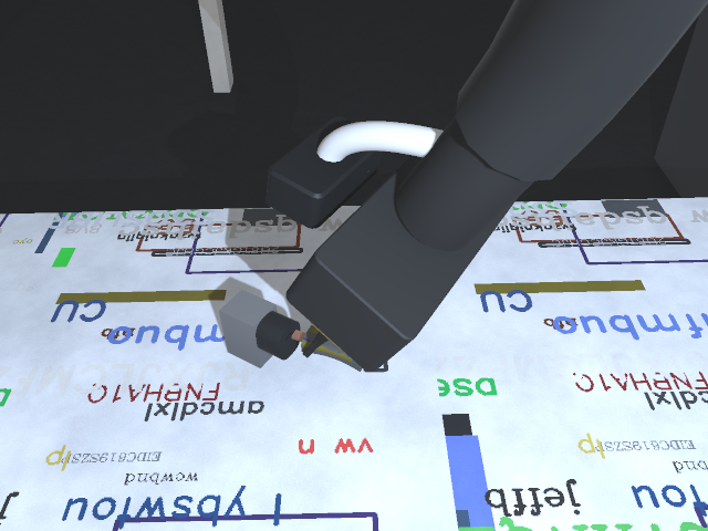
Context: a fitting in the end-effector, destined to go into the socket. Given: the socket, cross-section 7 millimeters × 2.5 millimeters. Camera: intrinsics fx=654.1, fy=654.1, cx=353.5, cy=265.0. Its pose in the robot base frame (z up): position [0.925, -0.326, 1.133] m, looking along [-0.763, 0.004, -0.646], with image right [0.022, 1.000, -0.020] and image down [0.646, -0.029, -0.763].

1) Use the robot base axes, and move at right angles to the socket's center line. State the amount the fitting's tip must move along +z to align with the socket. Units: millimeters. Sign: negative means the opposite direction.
2

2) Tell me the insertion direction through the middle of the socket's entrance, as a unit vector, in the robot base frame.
[-0.55, -0.84, 0.00]

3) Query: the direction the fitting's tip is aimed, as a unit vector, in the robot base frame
[-0.41, -0.91, 0.05]

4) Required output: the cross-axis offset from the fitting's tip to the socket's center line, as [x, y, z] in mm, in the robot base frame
[4.1, -2.7, 1.6]

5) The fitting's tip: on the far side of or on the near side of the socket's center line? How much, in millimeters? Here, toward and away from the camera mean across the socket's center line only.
4 mm to the far side

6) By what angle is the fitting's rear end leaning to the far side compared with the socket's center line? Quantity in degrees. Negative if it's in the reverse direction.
8

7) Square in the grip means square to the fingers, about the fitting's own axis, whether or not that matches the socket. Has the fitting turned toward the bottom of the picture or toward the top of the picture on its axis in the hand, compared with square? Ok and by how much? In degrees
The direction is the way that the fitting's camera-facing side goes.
Unclear from this view: somewhere between 30° up and 22° down. I'd look again from closer, or from another side.

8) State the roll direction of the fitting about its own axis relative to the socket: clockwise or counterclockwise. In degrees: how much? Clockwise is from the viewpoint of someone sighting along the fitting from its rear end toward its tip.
Hard to tell from this view: somewhere between 13° clockwise and 39° counterclockwise. A closer look or another angle would help.

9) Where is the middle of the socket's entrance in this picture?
[288, 336]

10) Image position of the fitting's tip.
[293, 334]

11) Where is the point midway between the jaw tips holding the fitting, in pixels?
[315, 343]

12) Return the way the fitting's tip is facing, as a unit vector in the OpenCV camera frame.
[-0.92, -0.27, 0.27]

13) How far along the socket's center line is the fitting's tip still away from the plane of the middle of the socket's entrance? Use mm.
1 mm

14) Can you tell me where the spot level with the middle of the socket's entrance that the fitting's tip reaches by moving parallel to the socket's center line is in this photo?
[292, 333]

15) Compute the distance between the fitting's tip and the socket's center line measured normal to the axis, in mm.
5
